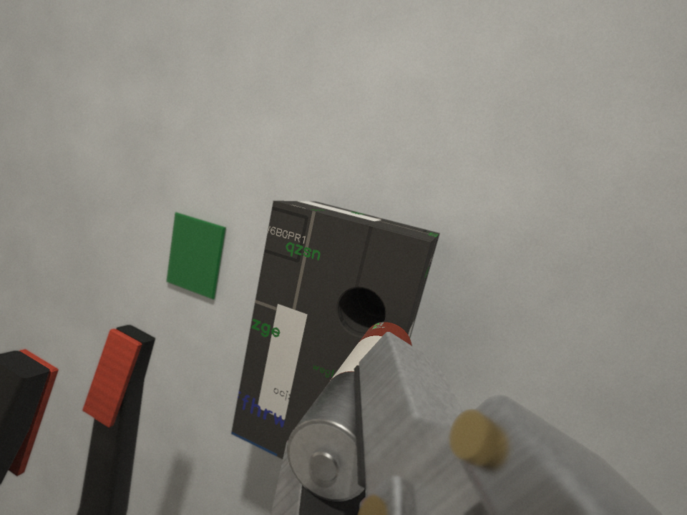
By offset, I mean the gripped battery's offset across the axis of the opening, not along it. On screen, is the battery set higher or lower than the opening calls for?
lower

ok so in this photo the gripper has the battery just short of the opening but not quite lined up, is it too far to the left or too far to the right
too far to the right

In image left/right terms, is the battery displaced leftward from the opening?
No
